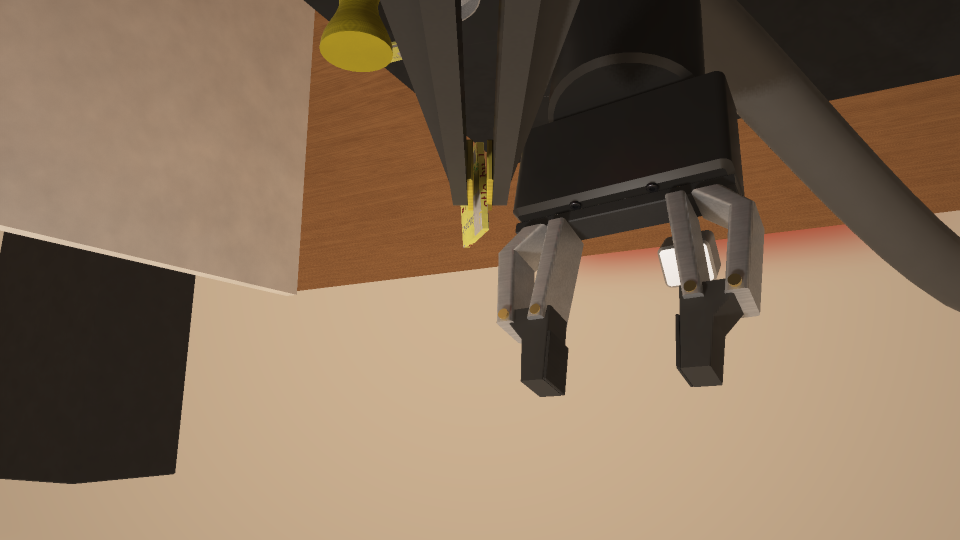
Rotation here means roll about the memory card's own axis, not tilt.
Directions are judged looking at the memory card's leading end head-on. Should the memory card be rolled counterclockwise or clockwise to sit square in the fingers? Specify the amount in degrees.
counterclockwise, 4°
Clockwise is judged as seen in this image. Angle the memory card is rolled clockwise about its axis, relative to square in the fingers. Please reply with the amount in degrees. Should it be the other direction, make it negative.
-4
